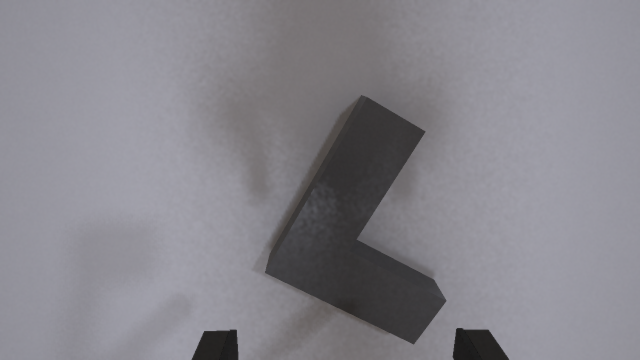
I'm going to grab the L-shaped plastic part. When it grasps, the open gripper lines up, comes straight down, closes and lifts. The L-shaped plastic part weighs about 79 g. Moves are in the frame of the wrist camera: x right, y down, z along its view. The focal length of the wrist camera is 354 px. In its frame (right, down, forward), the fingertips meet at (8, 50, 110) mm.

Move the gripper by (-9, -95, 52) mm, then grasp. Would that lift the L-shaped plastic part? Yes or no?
No

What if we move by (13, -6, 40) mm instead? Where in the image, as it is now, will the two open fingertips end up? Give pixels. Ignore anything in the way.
(291, 285) and (449, 285)

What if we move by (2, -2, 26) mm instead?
(259, 307) and (434, 307)
